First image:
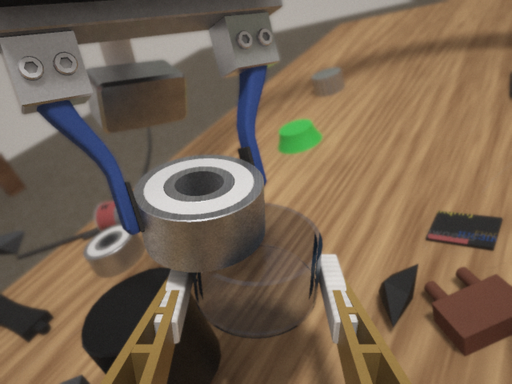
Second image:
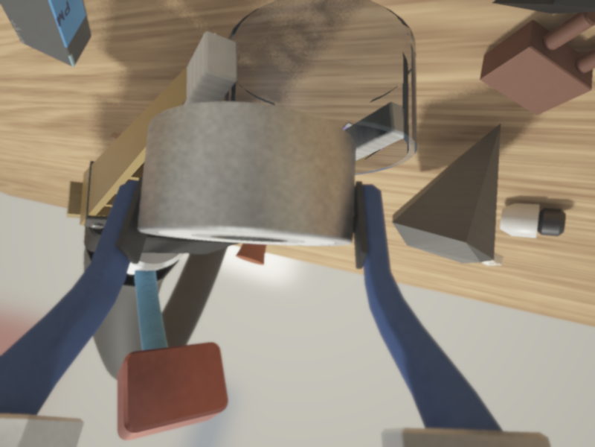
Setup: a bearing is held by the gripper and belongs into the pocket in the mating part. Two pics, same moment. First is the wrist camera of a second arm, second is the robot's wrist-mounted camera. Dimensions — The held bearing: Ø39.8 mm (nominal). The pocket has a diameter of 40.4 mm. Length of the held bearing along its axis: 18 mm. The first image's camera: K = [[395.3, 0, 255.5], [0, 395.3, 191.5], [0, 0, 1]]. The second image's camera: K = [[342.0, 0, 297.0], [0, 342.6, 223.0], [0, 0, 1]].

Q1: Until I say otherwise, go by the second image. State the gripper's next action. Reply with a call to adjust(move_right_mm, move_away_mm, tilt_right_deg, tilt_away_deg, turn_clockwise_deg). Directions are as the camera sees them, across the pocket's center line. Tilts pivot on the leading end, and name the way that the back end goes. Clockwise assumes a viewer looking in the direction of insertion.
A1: adjust(13.3, 10.3, 2, 1, 0)
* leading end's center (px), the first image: (205, 230)
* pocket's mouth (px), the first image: (256, 238)
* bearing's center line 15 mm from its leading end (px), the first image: (200, 192)
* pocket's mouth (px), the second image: (317, 155)
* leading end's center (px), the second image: (255, 147)
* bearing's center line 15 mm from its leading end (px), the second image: (250, 221)
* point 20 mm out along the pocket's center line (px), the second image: (316, 242)
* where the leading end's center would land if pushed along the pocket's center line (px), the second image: (256, 138)
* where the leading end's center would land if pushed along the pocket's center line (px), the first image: (205, 234)
